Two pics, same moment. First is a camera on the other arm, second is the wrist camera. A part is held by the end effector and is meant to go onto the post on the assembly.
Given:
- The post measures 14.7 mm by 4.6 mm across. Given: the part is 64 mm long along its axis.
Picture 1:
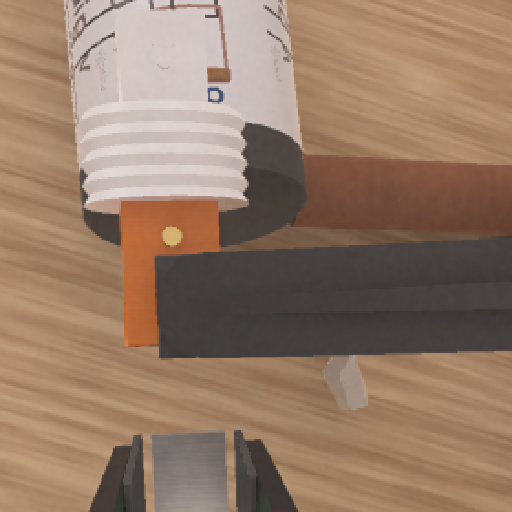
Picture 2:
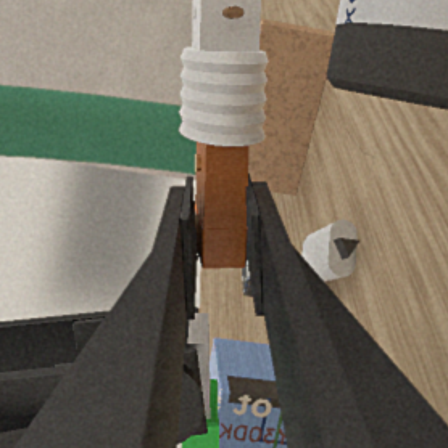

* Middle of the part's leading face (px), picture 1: x=174, y=345
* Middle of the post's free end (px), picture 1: x=188, y=432
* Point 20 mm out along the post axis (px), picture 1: x=183, y=332
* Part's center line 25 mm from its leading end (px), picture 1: x=168, y=221
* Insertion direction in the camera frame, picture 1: [0.04, 0.99, 0.11]
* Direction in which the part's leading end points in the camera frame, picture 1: [0.05, 1.00, 0.07]
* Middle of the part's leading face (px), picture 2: x=218, y=252
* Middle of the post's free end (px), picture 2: x=198, y=327
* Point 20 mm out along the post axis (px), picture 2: x=197, y=245
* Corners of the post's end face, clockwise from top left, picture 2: x=189, y=313, x=208, y=312, x=208, y=343, x=187, y=343
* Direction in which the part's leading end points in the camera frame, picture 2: [-0.03, 0.98, 0.18]
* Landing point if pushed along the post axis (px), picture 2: x=219, y=323
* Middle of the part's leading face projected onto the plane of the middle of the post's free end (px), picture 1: x=178, y=429

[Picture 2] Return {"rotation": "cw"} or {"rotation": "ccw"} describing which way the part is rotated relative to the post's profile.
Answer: {"rotation": "ccw"}

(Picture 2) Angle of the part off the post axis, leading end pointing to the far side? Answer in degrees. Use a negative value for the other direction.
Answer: 0

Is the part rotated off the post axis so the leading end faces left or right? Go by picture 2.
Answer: Left

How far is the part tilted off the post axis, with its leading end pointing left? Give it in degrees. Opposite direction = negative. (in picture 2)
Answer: 2

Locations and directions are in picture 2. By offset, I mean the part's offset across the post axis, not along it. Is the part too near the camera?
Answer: No

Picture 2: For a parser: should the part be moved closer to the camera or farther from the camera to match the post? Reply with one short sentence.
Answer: It should be moved closer to the camera.

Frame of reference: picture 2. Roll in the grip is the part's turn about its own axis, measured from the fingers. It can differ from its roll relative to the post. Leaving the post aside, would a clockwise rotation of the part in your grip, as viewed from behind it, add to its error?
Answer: No

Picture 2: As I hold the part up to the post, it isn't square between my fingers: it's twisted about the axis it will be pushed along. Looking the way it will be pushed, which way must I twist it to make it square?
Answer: Clockwise

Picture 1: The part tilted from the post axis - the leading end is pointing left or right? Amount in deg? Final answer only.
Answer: 0°
